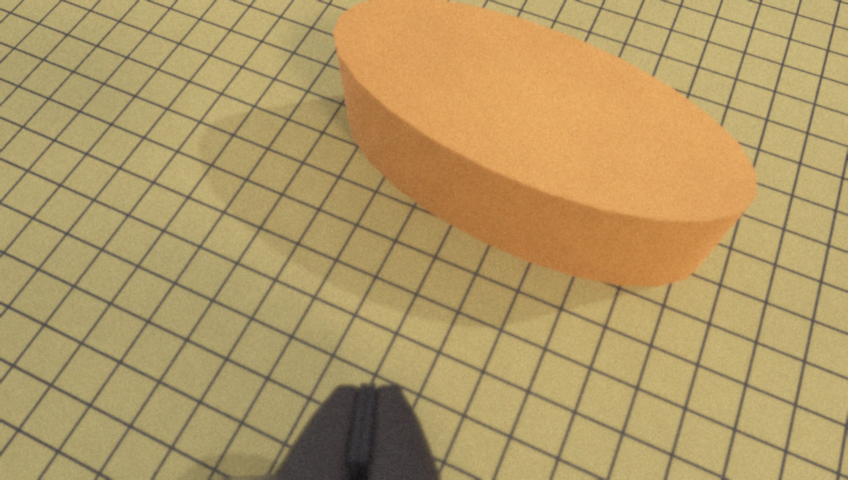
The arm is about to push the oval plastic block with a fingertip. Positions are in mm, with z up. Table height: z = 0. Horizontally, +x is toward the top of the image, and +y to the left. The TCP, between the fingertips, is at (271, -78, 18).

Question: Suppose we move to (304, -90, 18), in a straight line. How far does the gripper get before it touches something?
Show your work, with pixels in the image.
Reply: Path of the gripper's tip: (369, 404) to (437, 232)
Height above the table: 18 mm to 18 mm
Nothing is in the way.
Answer: All the way

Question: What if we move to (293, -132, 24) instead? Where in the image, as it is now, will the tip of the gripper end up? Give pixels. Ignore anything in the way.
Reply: (676, 267)

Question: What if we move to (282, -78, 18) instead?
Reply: (371, 341)

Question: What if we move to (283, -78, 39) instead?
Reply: (361, 288)
